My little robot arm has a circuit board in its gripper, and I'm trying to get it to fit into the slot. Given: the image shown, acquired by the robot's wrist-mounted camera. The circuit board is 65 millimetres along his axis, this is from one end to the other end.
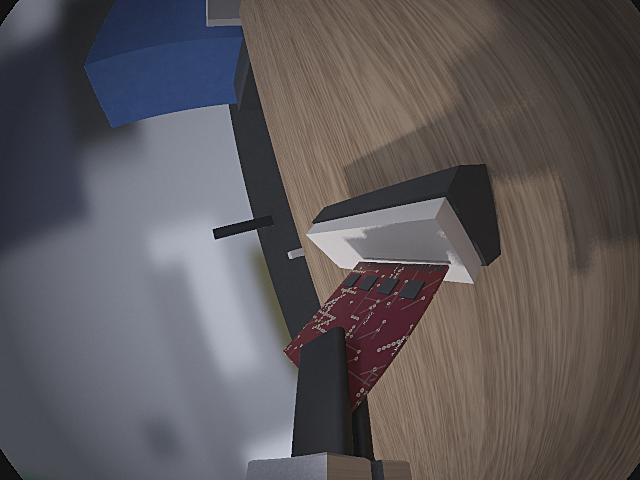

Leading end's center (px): [396, 263]
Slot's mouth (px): [398, 260]
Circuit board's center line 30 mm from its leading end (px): [360, 313]
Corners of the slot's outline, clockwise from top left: [361, 257], [448, 261], [450, 264], [364, 259]
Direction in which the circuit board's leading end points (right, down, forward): [0.63, -0.68, 0.37]
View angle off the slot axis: 65 degrees
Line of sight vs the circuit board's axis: 62 degrees
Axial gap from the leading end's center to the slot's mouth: 2 mm
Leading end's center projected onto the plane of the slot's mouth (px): [398, 260]
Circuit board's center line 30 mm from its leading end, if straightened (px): [362, 316]
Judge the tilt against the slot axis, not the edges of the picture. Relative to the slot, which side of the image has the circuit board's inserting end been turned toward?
Right
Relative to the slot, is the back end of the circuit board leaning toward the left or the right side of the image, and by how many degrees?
Toward the left side, 3 degrees
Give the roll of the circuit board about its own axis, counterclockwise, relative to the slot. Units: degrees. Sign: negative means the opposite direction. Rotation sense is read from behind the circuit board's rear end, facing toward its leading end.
0
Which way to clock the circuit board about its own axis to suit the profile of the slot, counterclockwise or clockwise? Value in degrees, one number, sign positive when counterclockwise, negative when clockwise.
0
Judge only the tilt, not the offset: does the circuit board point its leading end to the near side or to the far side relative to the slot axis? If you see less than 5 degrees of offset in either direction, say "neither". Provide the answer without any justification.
neither
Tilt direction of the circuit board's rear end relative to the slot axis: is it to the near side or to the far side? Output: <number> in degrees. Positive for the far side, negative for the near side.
-4
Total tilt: 5 degrees
